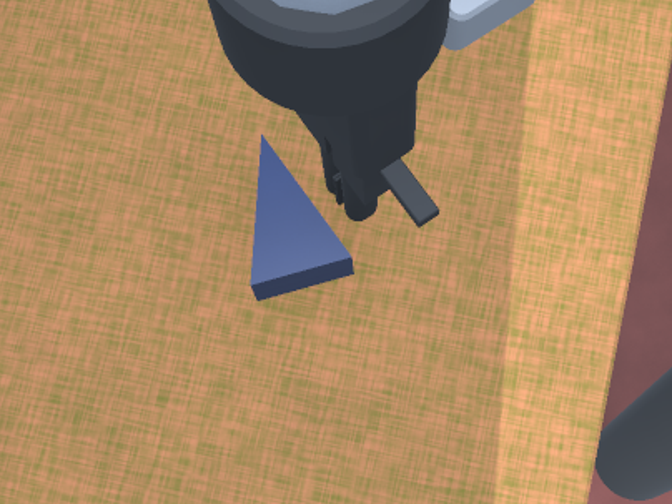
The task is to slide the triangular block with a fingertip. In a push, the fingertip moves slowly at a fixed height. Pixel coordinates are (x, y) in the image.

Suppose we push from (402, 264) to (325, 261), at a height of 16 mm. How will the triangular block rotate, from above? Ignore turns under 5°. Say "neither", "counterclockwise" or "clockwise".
clockwise
